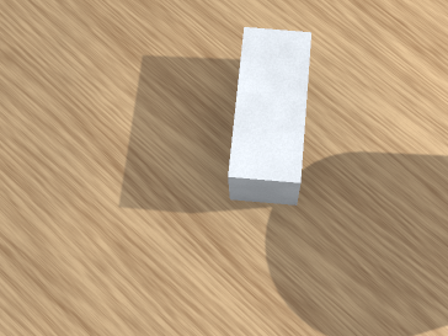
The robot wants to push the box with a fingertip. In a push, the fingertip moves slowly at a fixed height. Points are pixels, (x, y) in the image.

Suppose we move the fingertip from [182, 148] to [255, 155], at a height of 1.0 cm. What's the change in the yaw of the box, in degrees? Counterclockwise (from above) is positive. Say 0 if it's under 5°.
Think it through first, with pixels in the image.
In the image, it goes mostly right.
The center of mass is at [270, 116]. Projected to the push's height, it's at [270, 121].
The push's line passes below the center of mass.
Pushing right, below the center of mass, turns it counterclockwise.
Answer: 19
